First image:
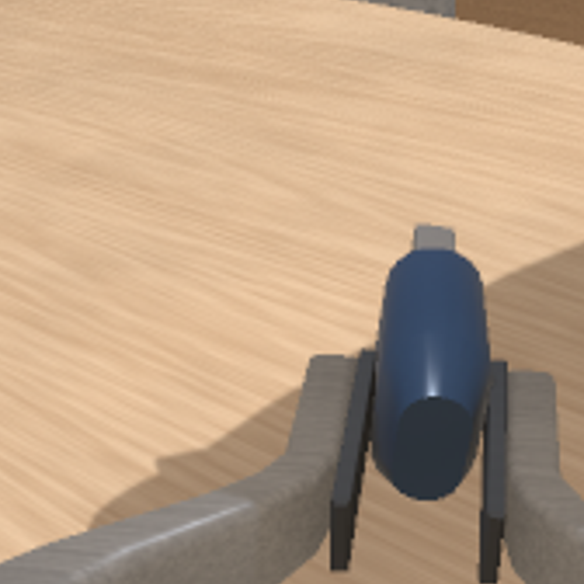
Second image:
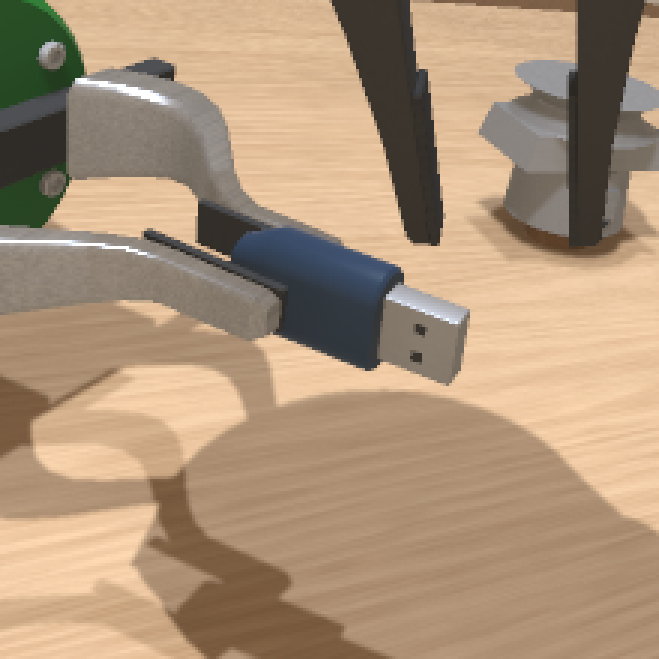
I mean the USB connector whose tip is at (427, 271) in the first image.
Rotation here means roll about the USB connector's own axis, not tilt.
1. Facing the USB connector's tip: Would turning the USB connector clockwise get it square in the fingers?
yes

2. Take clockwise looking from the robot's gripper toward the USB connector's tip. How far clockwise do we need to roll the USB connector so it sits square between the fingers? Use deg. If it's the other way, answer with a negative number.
-5
